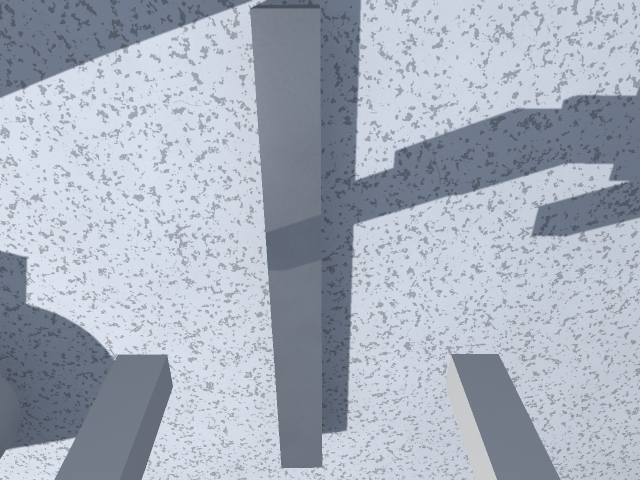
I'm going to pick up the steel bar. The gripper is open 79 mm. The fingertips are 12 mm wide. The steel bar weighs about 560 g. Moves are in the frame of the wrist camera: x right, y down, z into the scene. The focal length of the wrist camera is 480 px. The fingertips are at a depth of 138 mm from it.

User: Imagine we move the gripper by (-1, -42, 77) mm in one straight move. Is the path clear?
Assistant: No
